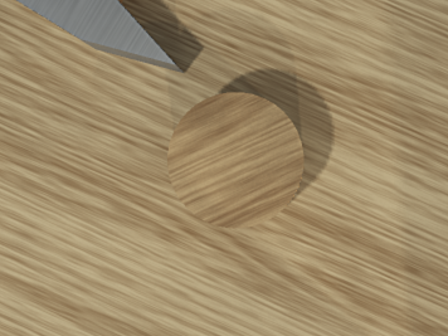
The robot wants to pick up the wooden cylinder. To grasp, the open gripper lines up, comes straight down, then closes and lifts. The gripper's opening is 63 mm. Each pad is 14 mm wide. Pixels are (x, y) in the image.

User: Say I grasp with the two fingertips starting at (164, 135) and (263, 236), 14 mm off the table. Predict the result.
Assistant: It's held firmly, and lifts cleanly.
